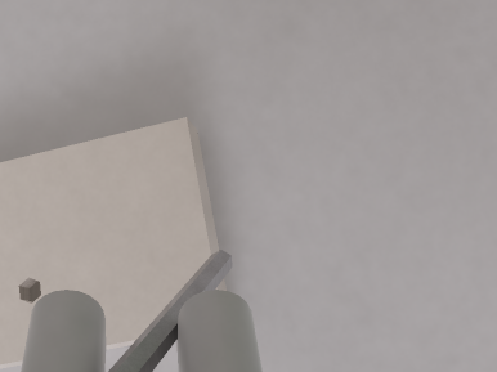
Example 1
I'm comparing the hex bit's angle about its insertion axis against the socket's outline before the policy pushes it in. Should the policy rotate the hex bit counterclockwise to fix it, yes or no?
Yes.

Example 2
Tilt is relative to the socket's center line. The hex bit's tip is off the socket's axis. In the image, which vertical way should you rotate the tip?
Down

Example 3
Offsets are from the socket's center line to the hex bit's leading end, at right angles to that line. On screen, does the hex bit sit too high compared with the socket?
Yes

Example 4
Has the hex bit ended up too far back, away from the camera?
No
